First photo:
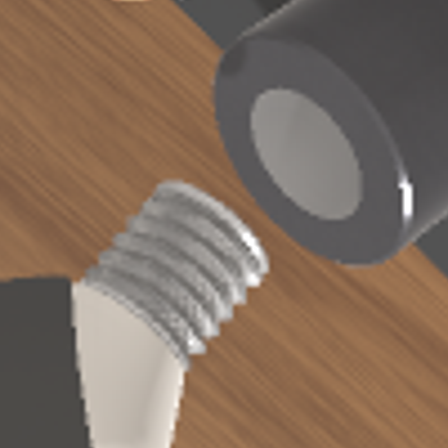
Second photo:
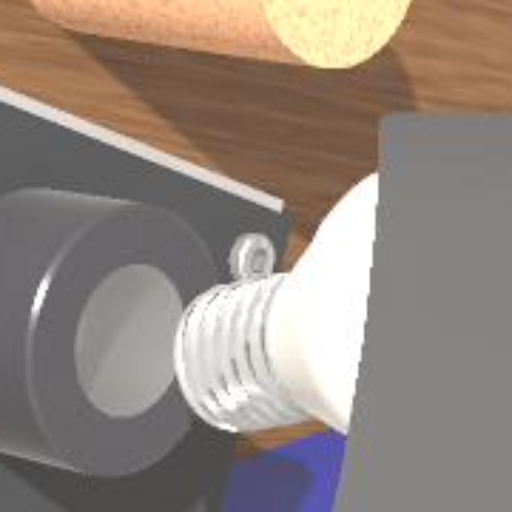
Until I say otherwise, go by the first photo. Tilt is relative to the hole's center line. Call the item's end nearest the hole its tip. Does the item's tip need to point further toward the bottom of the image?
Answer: Yes
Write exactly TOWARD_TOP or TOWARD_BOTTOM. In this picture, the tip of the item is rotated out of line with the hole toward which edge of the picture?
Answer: TOWARD_TOP
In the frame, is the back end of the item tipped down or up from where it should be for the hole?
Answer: down
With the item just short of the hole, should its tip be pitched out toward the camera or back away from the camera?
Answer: Back away from the camera
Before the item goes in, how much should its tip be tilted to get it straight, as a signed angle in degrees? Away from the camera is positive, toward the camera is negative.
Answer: +10°
